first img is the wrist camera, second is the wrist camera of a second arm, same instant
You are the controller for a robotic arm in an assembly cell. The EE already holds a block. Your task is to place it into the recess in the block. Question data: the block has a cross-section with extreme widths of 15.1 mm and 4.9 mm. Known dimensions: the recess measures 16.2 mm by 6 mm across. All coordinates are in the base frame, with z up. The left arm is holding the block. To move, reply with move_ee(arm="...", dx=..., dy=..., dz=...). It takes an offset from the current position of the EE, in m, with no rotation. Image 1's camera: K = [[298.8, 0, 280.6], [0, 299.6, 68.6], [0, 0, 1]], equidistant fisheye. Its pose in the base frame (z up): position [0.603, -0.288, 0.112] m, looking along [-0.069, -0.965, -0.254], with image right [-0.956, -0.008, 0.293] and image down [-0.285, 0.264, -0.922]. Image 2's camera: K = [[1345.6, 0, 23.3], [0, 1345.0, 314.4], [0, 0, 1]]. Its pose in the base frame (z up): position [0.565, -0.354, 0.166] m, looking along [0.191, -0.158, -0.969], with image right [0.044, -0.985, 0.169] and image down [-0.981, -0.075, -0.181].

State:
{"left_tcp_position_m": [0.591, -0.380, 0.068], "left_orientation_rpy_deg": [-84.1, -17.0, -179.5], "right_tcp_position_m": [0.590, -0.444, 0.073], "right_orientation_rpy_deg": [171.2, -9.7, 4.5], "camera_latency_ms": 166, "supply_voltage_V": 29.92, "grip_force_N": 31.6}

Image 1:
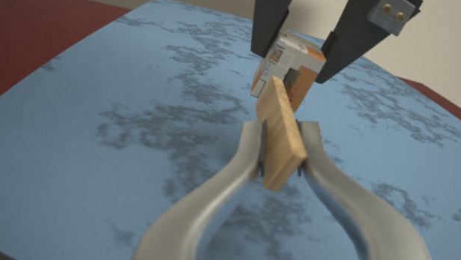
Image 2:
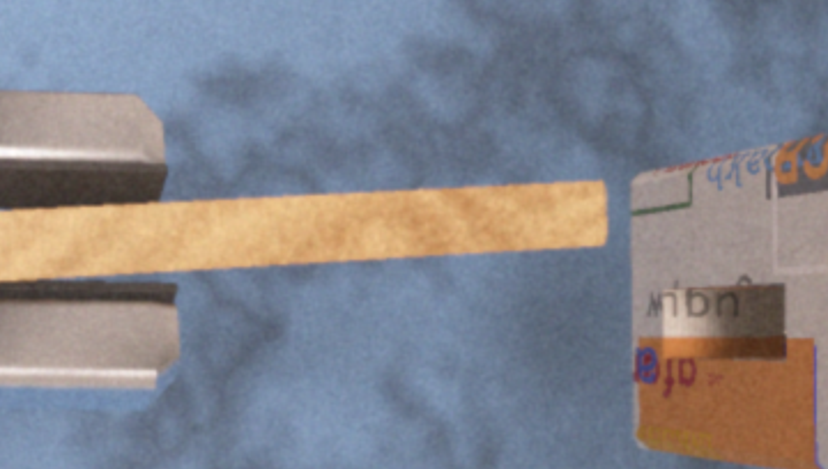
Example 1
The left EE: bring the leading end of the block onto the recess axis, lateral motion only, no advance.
move_ee(arm="left", dx=-0.009, dy=-0.001, dz=0.001)

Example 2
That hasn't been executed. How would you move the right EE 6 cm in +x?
move_ee(arm="right", dx=0.060, dy=0.000, dz=0.000)
